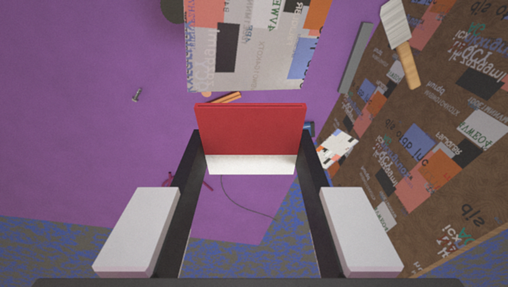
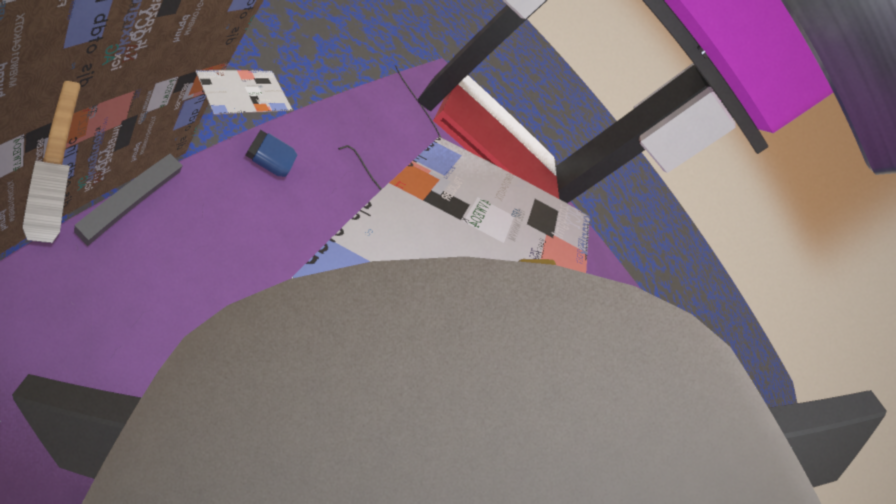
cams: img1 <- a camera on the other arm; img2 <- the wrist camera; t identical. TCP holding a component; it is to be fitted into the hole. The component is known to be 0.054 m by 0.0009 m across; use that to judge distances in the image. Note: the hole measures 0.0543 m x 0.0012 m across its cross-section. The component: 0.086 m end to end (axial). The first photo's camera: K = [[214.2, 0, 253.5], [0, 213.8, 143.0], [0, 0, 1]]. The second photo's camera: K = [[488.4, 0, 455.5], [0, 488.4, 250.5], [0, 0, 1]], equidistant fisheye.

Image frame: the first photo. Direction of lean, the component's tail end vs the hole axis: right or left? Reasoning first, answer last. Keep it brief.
Tip at (249, 90)
30 mm back along its center line: (262, 16)
If it were straight, that would be at (248, 15)
The difference has a component of 14.5 px right
At about 2.81 px/mm, that's 14.5 / 2.81 = 5.2 mm
Its tail end leans asin(5.2 / 30) = 10° that way, so its tip points left
Answer: Right

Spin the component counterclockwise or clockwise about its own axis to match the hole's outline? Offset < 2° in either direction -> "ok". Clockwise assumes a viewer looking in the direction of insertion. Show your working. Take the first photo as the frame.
Across its tip, its midline runs from (191, 92) to (297, 88)
Matched to the hole, that would run from (191, 81) to (303, 98)
So it's rolled about 20° counterclockwise
Answer: Clockwise

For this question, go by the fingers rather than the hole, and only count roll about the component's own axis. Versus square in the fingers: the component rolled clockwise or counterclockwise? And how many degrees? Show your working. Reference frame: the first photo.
Across its tip, its midline runs from (191, 92) to (297, 88)
Square in the fingers, that would run from (199, 105) to (286, 79)
So it's rolled about 22° clockwise
Answer: 22° clockwise

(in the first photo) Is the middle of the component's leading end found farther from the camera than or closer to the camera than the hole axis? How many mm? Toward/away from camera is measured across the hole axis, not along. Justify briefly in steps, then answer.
The first photo: tip at (249, 90), hole at (250, 105)
The second photo: tip at (514, 176), hole at (500, 171)
Let g be the gap along the axis, d the offset away from the first photo's camera, and s the offset to the right in the first photo
s ≈ -0.3 mm
In the first photo it looks 6.8 mm out along the axis: 0.82 g + 0.57 d = 6.8
In the second photo it looks 4.6 mm across the axis (right is positive): -0.62 d - 0.79 s = 4.6
Solving: g = 13.2 mm, d = -7.0 mm
Answer: 7.0 mm closer

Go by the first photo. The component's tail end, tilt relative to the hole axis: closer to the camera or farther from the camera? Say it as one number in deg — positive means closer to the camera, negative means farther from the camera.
-1

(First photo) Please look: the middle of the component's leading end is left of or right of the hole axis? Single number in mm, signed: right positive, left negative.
-0.3
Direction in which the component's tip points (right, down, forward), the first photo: [-0.17, 0.72, 0.68]
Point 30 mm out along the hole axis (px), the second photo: (495, 216)
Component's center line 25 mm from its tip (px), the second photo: (499, 208)
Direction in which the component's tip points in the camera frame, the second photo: [0.26, -0.47, 0.84]
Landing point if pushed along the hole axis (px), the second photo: (515, 159)
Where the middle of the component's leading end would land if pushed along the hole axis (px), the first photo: (249, 113)

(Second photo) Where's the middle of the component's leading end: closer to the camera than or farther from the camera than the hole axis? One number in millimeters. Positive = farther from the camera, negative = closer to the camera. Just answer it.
-5.1

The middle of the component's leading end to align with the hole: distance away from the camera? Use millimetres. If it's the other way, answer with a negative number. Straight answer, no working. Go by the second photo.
+5.1

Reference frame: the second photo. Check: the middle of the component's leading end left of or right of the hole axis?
Right
